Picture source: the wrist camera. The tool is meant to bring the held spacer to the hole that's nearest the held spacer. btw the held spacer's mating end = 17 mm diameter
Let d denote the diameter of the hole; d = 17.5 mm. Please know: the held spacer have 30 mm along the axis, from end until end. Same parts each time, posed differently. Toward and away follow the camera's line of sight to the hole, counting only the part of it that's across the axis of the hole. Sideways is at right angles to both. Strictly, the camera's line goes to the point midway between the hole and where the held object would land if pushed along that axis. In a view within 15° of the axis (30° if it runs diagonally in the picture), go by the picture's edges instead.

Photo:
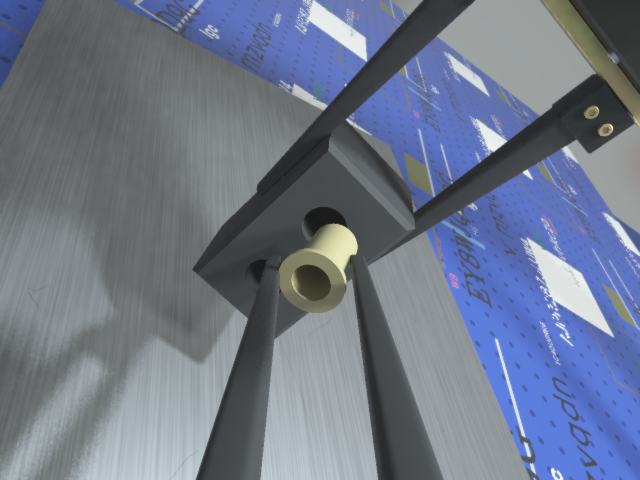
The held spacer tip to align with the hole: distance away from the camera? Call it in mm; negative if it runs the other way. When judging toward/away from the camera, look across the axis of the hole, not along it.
-2.5

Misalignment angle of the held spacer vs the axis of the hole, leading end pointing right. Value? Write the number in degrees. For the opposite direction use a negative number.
10

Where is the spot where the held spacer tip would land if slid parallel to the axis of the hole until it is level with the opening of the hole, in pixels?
(336, 236)

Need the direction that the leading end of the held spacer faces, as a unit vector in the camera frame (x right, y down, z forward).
[0.29, -0.41, 0.87]

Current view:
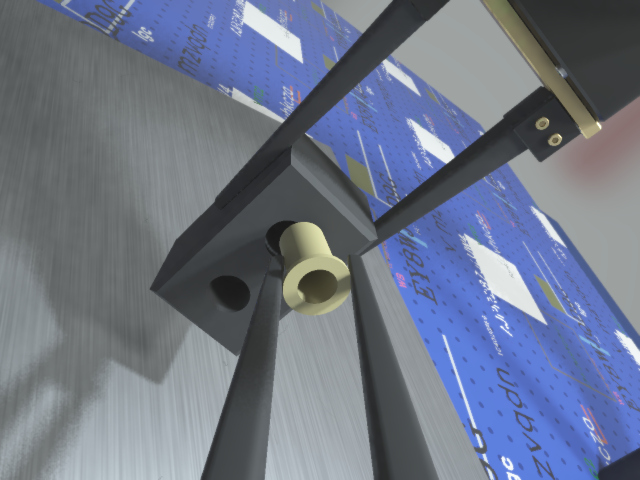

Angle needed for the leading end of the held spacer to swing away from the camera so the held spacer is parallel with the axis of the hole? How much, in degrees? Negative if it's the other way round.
3

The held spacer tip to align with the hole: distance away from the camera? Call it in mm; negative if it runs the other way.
1.8

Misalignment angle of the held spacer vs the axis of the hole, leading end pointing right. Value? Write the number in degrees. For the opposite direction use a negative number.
-11

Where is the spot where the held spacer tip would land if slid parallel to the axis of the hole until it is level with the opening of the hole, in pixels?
(302, 238)

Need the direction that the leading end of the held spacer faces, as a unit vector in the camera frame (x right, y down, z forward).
[-0.20, -0.48, 0.85]

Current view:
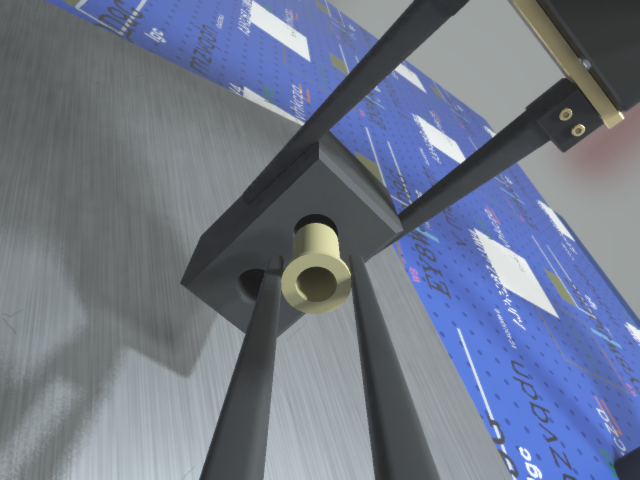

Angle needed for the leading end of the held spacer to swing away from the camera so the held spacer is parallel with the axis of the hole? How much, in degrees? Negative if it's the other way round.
0

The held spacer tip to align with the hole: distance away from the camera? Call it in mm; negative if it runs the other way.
0.0

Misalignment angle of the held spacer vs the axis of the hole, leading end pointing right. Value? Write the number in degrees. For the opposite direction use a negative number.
0

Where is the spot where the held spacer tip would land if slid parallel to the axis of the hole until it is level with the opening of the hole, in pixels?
(315, 234)

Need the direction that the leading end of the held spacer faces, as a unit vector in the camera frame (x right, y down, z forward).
[-0.01, -0.44, 0.90]

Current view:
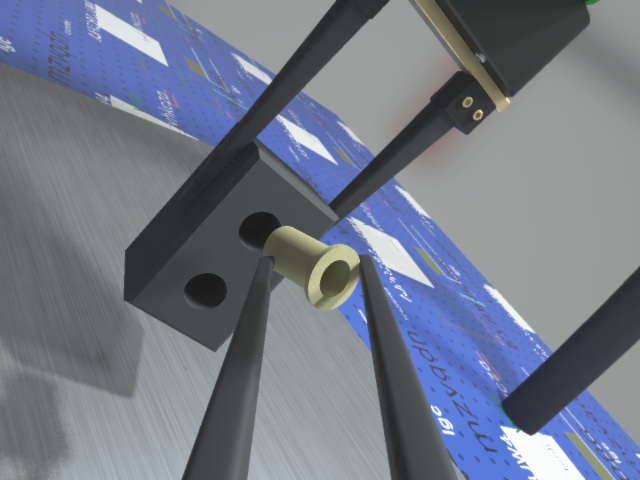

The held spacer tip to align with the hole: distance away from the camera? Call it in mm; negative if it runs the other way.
0.2

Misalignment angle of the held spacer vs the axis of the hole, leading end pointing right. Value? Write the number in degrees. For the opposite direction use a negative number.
-20

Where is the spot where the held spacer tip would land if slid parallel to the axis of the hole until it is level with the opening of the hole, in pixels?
(270, 226)

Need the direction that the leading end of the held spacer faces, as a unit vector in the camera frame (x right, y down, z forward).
[-0.64, -0.33, 0.70]

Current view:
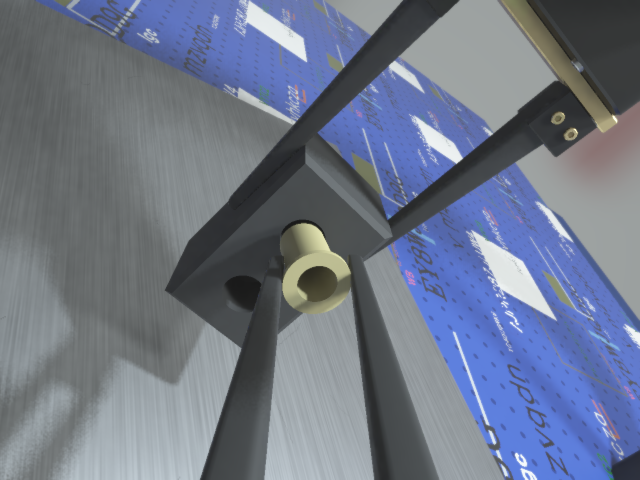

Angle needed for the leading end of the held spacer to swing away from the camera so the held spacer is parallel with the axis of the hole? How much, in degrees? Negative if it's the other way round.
-1

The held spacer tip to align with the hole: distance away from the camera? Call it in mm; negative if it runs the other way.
0.1

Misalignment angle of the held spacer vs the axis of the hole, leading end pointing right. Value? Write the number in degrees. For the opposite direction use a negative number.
-10

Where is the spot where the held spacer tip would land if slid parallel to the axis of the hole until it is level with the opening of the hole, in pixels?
(302, 240)

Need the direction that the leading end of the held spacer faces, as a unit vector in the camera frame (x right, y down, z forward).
[-0.19, -0.43, 0.88]

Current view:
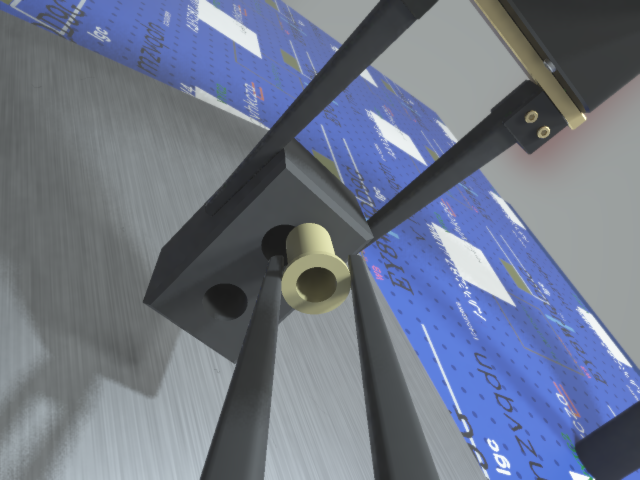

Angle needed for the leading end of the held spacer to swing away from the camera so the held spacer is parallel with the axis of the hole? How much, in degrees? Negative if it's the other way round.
0

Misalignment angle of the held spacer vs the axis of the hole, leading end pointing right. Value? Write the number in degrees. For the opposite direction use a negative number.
0

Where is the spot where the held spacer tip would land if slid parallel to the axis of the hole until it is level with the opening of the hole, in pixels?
(308, 242)

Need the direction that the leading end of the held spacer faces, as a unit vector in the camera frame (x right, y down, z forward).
[-0.11, -0.44, 0.89]

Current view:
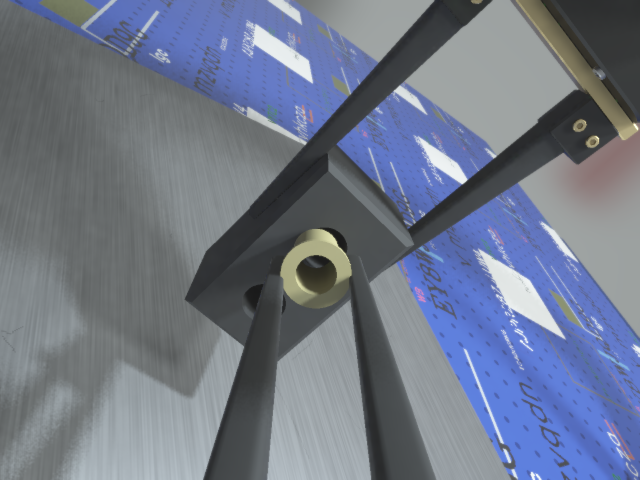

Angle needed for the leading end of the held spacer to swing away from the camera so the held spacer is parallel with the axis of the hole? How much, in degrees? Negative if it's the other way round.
-9

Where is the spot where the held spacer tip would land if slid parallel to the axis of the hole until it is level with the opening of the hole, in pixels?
(315, 248)

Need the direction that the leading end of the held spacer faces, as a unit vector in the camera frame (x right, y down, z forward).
[-0.01, -0.24, 0.97]
